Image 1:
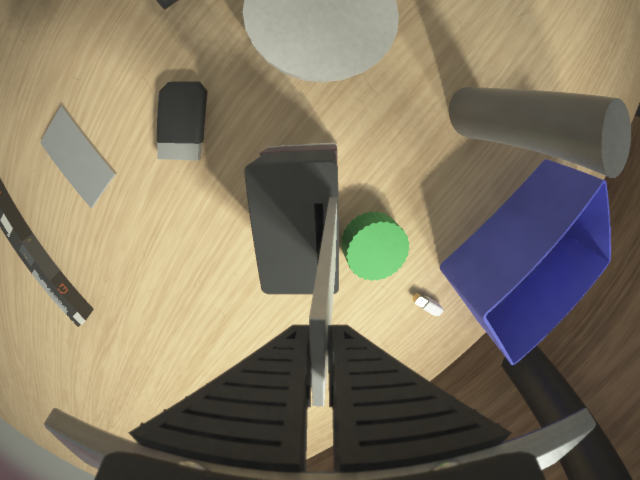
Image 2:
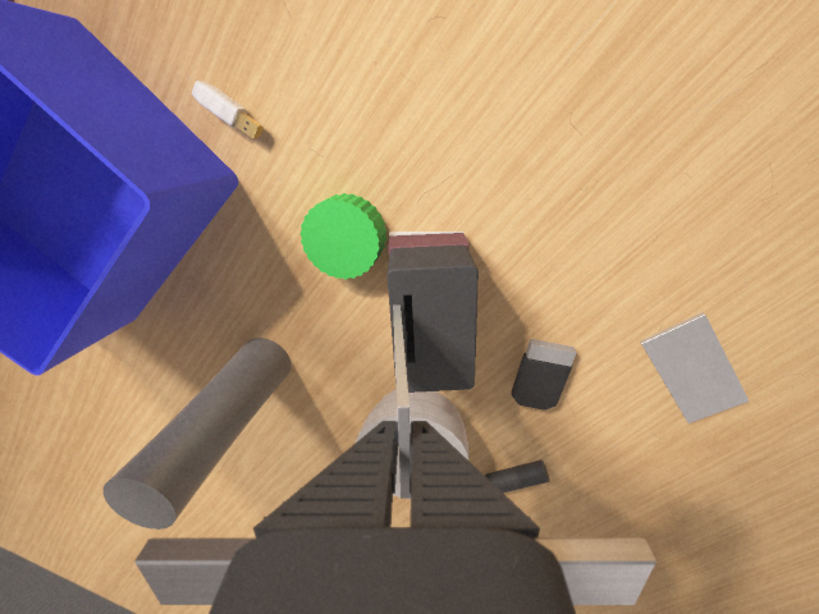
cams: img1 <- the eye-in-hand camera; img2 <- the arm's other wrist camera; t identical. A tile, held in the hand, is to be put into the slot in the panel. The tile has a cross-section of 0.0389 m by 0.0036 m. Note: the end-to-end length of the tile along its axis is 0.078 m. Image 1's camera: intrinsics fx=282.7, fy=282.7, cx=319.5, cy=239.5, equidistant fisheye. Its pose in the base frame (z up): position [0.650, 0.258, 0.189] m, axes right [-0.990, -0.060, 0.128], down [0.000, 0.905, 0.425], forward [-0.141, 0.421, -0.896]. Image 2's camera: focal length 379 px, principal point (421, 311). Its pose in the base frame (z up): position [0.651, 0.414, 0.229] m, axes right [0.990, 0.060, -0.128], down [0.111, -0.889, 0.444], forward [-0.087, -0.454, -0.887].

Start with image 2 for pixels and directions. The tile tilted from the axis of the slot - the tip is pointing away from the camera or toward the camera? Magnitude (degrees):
2 degrees away

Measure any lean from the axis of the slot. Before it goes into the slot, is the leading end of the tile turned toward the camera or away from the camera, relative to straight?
away

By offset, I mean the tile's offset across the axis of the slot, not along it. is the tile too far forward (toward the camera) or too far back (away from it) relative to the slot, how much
too far back, 4.5 mm

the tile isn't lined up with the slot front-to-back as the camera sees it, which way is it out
back, away from the camera

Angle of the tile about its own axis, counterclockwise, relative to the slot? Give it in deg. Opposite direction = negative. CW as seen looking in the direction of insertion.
-2

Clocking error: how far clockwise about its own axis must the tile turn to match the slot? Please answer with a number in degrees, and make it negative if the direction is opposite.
-2
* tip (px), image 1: (332, 235)
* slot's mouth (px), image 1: (320, 241)
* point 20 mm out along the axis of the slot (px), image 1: (318, 261)
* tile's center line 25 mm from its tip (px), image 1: (329, 263)
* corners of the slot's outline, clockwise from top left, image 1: (314, 203), (323, 203), (325, 274), (317, 274)
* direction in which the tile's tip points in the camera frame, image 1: [0.09, -0.46, 0.88]
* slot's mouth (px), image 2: (409, 330)
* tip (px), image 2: (397, 340)
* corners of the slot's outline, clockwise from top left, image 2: (403, 295), (411, 294), (415, 362), (407, 363)
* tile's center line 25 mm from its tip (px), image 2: (399, 366)
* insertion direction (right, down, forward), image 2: [-0.04, -0.44, 0.90]
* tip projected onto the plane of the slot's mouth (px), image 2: (397, 338)
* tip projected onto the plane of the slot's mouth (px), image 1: (332, 233)
